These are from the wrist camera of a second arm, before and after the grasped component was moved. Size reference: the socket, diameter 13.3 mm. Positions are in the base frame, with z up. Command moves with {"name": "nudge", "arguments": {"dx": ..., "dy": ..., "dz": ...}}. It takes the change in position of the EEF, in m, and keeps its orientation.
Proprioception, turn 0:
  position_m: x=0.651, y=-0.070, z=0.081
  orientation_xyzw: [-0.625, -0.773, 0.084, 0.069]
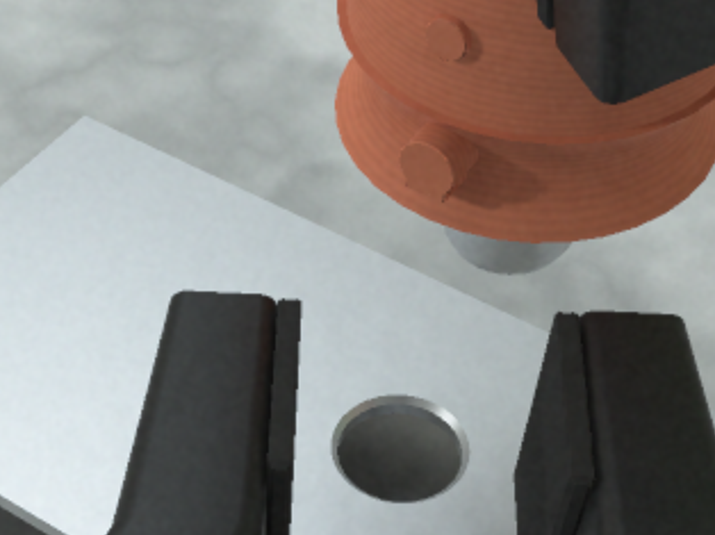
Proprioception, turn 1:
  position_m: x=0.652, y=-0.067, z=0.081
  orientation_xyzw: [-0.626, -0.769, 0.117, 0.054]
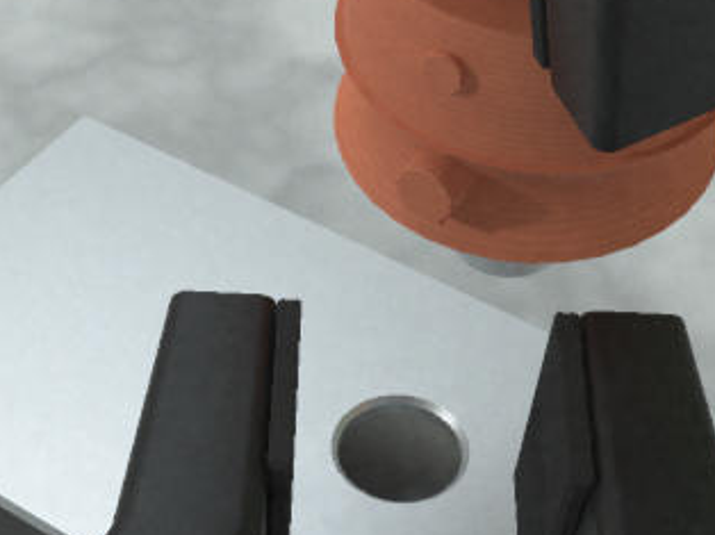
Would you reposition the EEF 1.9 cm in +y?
{"name": "nudge", "arguments": {"dx": 0.000, "dy": 0.019, "dz": 0.000}}
